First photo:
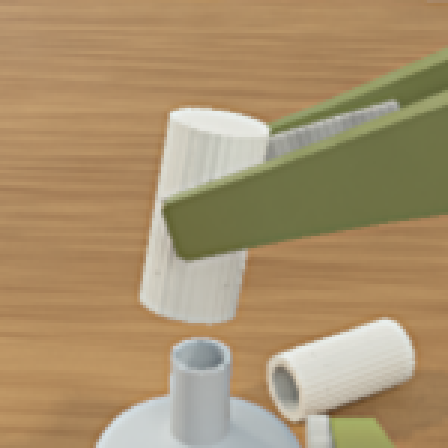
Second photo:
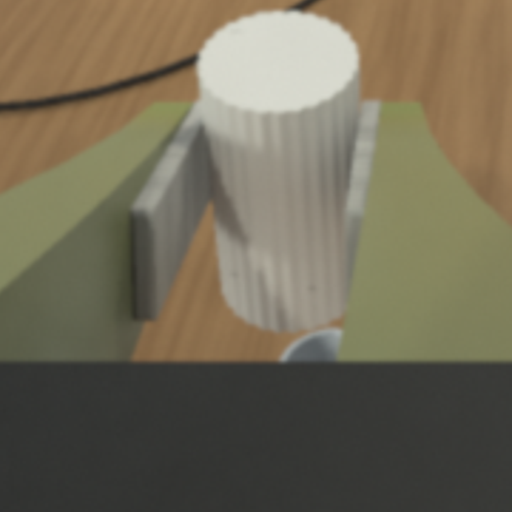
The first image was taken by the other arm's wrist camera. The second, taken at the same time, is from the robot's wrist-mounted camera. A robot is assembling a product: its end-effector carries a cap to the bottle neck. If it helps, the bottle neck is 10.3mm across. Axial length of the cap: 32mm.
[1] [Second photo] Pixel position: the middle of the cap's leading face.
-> [293, 277]
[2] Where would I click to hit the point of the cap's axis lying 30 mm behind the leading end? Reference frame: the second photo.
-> [279, 73]
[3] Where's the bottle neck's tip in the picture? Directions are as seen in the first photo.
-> [201, 355]
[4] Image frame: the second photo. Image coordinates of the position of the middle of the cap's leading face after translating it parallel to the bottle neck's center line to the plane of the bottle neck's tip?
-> [318, 344]
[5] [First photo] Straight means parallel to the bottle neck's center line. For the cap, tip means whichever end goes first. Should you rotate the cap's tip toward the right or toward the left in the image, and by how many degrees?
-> Toward the right, 8°
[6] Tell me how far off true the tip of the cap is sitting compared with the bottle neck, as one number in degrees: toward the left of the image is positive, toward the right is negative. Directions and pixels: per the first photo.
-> 8°
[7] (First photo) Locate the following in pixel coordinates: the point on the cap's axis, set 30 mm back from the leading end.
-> [218, 132]
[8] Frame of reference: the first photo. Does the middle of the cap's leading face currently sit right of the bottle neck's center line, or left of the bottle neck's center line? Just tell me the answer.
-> left
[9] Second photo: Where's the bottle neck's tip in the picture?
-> [319, 359]
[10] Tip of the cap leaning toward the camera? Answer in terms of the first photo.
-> Yes
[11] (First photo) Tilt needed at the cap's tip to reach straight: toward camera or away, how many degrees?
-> Away, 14°
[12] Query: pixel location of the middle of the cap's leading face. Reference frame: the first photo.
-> [188, 304]
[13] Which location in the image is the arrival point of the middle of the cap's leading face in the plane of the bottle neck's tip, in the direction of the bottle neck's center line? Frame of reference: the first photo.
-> [187, 355]
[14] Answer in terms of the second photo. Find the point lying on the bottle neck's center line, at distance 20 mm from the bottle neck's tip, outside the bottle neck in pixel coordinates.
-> [268, 224]
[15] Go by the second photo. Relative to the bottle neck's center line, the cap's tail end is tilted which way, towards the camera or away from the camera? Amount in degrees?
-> towards, 12°
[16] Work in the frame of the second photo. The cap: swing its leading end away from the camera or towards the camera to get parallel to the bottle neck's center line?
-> towards
